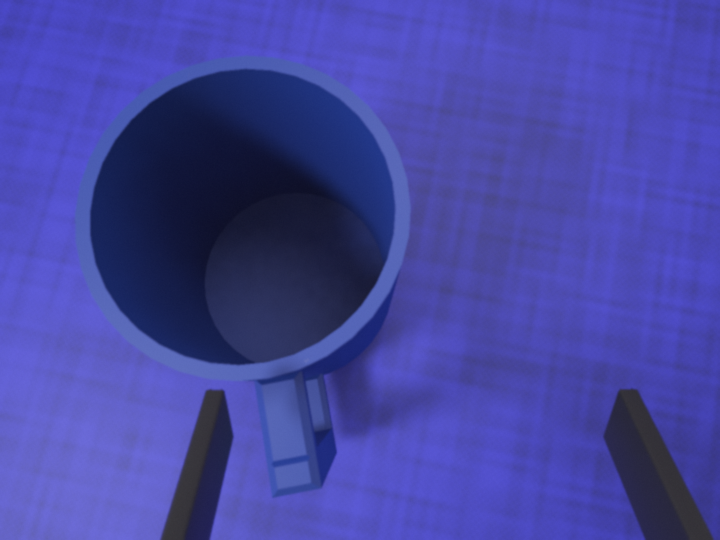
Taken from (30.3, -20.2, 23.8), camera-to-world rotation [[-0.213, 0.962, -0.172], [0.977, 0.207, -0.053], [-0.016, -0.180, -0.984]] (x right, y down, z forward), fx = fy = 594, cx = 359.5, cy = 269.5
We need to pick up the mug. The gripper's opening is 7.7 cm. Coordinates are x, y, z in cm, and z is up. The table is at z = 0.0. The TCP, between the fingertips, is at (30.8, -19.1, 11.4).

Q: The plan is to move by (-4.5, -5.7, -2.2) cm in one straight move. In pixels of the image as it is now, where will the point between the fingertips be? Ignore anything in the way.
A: (229, 183)

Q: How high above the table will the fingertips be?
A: 9.2 cm

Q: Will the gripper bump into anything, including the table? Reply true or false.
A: true

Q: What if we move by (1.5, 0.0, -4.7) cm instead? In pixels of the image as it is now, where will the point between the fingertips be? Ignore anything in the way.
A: (394, 455)

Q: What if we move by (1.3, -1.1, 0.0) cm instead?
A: (354, 463)

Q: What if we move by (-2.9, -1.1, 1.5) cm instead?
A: (399, 248)

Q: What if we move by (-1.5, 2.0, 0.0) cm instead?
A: (527, 358)

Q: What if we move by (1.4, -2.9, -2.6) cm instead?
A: (281, 435)

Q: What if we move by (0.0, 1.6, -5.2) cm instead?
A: (460, 413)

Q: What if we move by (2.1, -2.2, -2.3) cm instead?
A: (300, 474)
